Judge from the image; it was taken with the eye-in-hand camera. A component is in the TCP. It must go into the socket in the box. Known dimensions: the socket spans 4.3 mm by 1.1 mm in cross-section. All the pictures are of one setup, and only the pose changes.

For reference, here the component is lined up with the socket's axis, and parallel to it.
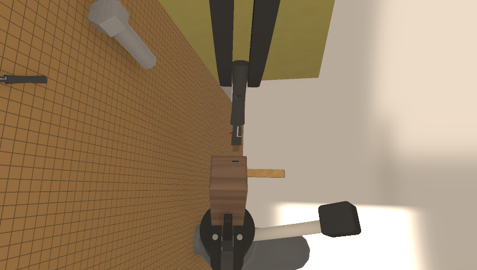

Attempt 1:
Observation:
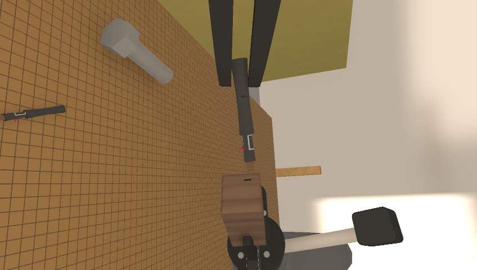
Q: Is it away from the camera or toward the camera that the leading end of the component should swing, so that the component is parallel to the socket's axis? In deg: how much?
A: Away, 18 degrees
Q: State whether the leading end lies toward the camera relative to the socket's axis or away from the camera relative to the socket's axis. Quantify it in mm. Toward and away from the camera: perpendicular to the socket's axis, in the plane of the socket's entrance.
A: Toward, 0.5 mm
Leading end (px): (250, 171)
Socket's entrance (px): (247, 179)
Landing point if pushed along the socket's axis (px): (252, 179)
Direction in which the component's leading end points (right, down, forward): [0.11, 0.85, 0.52]
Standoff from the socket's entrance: 9.4 mm

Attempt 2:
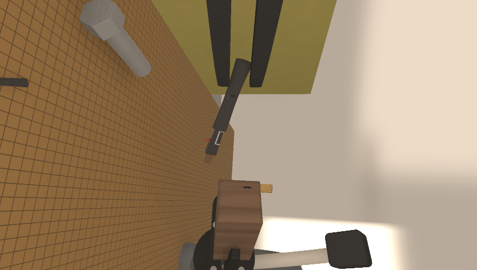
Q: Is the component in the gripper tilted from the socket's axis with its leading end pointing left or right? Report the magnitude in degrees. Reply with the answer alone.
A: Left, 12 degrees
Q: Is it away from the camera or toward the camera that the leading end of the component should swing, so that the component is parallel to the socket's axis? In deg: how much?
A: Away, 11 degrees
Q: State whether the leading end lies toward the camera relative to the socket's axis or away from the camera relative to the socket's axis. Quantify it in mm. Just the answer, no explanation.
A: Away, 12.8 mm
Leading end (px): (207, 162)
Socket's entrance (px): (247, 187)
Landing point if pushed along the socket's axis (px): (207, 163)
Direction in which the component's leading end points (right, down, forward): [-0.32, 0.76, 0.56]
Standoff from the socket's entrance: 1.1 mm

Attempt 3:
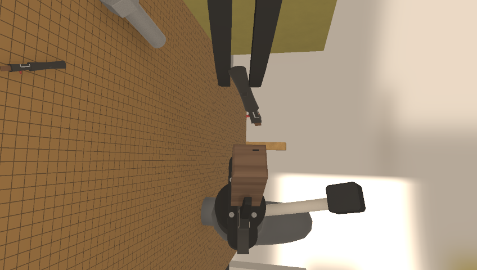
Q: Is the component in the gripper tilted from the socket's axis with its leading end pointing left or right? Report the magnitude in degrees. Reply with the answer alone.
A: Right, 12 degrees
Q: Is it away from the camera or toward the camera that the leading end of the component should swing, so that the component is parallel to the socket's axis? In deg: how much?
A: Toward, 17 degrees
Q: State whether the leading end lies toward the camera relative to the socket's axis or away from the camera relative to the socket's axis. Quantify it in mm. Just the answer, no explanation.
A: Away, 5.8 mm
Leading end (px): (258, 125)
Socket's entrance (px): (255, 150)
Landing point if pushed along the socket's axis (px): (255, 142)
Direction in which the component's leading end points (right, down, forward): [0.21, 0.34, 0.92]
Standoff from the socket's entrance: 21.0 mm

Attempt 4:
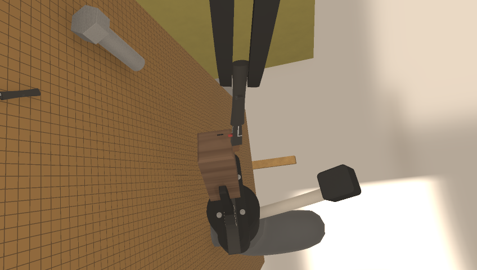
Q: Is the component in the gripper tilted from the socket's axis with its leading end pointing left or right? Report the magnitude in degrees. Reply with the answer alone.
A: Left, 7 degrees
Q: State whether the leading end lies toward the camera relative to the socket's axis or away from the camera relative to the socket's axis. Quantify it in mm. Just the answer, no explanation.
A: Toward, 20.2 mm
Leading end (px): (235, 151)
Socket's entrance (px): (220, 134)
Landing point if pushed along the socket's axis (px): (236, 156)
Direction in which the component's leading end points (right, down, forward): [-0.04, 0.65, 0.76]
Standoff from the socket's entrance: 6.0 mm

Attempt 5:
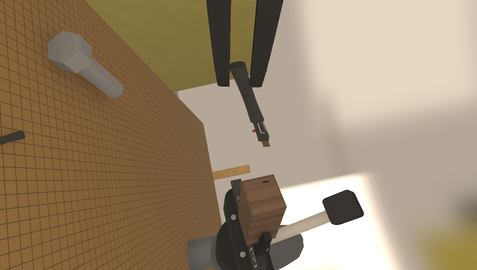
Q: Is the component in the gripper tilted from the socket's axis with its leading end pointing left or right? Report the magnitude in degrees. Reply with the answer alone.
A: Right, 18 degrees
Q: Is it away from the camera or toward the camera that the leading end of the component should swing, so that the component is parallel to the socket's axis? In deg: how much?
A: Toward, 7 degrees
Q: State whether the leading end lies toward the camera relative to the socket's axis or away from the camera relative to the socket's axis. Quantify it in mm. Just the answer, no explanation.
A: Away, 7.1 mm
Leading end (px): (266, 146)
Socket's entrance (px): (265, 181)
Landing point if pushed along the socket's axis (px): (262, 172)
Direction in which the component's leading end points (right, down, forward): [0.28, 0.59, 0.76]
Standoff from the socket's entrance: 28.4 mm
